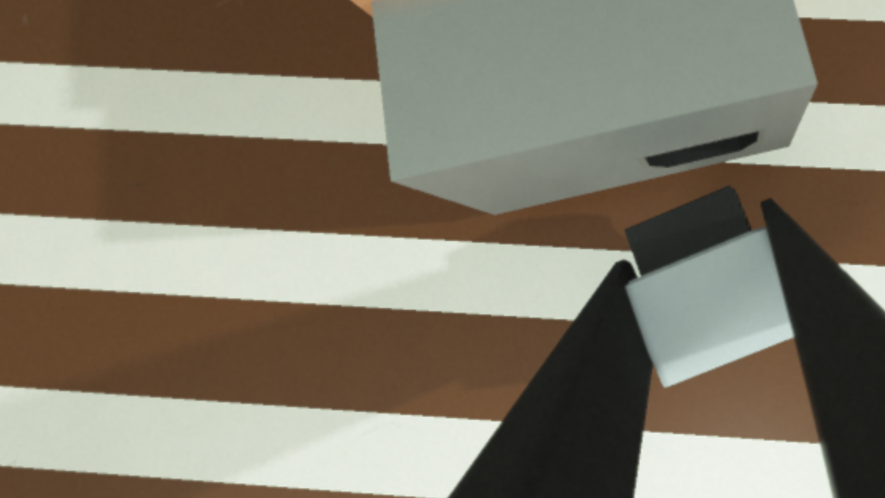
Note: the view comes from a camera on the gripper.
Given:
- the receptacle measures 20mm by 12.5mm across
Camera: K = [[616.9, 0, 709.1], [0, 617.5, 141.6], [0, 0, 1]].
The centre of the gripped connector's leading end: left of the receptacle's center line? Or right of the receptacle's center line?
left
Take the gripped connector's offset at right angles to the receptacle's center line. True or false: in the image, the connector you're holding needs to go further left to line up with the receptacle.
False
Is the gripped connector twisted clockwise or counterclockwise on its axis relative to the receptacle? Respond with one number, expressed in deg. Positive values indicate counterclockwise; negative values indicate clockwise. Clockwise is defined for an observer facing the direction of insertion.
8.6
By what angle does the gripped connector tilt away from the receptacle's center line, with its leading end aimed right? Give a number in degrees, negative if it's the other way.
-8.5
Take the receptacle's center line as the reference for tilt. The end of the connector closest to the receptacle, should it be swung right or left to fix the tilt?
It should be swung right.
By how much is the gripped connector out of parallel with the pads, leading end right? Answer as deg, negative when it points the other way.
0.0
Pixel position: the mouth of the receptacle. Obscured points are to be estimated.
x=703, y=152
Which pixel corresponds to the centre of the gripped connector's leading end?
x=683, y=209
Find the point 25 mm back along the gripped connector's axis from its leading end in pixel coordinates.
x=737, y=348
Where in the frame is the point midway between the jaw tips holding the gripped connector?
x=708, y=262
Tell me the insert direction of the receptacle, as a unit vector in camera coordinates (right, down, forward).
[-0.22, -0.95, 0.23]
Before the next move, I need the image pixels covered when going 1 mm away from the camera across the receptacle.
1.2
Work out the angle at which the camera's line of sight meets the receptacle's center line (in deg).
77.3 degrees
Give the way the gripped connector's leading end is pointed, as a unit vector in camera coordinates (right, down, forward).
[-0.37, -0.90, 0.23]
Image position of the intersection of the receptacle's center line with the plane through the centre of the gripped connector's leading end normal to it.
x=714, y=202
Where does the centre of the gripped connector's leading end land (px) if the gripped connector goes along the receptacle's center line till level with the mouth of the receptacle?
x=672, y=159
